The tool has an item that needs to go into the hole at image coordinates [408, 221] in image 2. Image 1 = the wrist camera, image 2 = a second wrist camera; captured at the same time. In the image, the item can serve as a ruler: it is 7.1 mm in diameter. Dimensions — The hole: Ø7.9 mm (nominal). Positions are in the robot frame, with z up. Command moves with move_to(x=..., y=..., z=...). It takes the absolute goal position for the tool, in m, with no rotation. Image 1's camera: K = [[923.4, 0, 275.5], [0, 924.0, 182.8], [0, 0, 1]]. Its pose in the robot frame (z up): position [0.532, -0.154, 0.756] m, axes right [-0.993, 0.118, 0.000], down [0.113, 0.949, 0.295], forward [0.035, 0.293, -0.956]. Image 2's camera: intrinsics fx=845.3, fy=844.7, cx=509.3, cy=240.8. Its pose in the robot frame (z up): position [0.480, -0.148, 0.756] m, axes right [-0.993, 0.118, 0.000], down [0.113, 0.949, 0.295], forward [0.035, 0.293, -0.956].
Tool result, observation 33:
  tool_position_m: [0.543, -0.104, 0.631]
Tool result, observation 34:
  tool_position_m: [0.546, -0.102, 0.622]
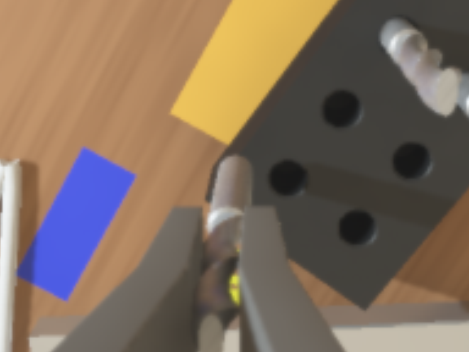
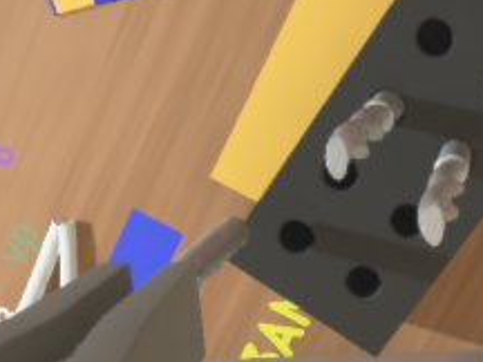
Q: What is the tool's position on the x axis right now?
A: 0.546 m

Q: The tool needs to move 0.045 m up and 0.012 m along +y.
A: move_to(x=0.546, y=-0.090, z=0.667)

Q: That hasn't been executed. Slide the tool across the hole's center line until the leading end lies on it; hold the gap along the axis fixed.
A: move_to(x=0.509, y=-0.097, z=0.622)

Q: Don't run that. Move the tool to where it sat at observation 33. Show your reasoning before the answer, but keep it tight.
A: Now at [0.546, -0.102, 0.622]
Move by [-0.003, -0.002, 0.009]
x: 0.546 - 0.003 = 0.543
y: -0.102 - 0.002 = -0.104
z: 0.622 + 0.009 = 0.631
=> move_to(x=0.543, y=-0.104, z=0.631)
